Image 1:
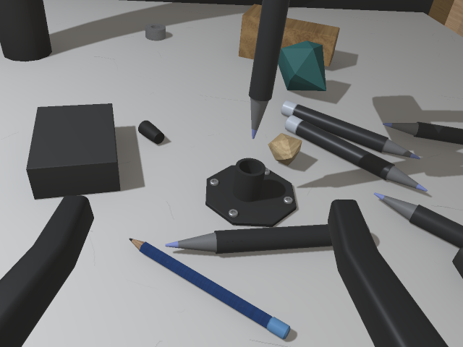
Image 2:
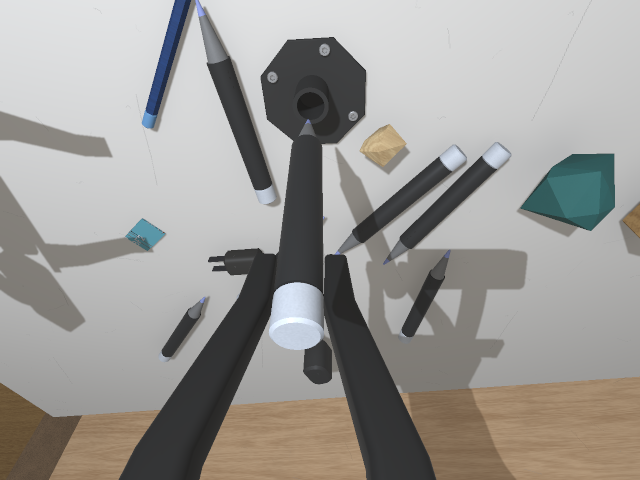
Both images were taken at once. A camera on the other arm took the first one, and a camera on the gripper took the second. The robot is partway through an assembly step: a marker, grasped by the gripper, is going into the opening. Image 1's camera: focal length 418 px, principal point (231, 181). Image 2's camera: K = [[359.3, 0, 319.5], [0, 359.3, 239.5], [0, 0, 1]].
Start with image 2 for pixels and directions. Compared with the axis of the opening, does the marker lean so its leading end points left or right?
left
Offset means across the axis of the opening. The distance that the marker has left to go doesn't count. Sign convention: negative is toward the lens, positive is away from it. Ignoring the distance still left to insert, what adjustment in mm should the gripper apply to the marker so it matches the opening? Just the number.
1.0
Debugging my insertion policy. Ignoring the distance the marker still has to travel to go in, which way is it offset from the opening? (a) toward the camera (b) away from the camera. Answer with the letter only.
a
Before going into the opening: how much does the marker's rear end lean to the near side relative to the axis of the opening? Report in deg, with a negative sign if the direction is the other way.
-1
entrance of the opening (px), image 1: (250, 166)
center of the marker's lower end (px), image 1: (253, 138)
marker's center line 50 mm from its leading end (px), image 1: (264, 72)
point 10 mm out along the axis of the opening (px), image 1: (252, 155)
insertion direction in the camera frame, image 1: [-0.08, 0.78, 0.62]
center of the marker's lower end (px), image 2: (308, 120)
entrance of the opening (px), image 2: (310, 106)
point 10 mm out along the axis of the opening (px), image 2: (309, 112)
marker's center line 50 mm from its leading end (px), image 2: (305, 166)
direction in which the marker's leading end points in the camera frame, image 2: [0.00, -0.67, 0.74]
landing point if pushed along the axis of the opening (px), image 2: (310, 104)
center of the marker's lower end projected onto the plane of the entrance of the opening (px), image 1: (249, 166)
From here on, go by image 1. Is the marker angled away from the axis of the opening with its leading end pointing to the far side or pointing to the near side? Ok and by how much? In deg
near side, 2°
